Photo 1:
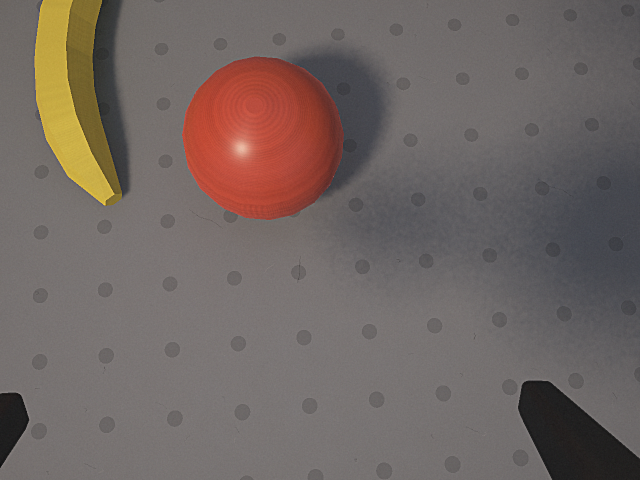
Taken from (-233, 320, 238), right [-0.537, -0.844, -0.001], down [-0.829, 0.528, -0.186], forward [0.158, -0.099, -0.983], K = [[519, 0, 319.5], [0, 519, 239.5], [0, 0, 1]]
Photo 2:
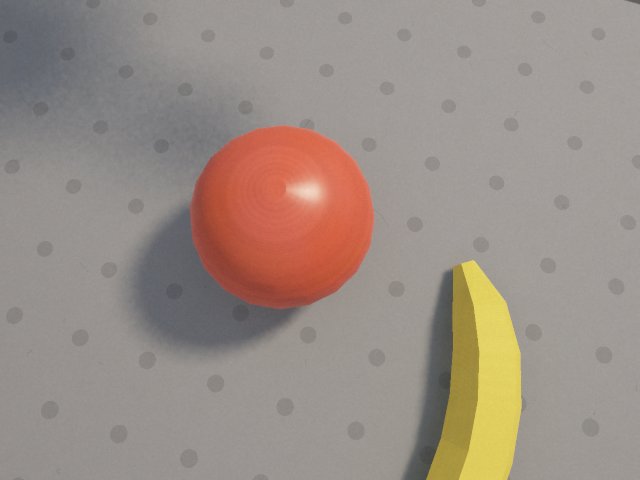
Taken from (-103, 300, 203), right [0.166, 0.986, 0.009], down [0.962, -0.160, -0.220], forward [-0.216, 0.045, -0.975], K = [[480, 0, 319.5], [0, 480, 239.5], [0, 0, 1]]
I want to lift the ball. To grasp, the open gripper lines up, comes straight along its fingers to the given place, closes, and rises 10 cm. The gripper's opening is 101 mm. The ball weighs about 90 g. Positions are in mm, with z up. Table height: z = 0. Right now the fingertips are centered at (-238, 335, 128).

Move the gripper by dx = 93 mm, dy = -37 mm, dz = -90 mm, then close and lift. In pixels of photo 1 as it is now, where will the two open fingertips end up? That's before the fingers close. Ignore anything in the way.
(128, 129) and (375, 123)

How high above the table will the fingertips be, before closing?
38 mm

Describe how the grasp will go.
It's held firmly, and lifts cleanly.
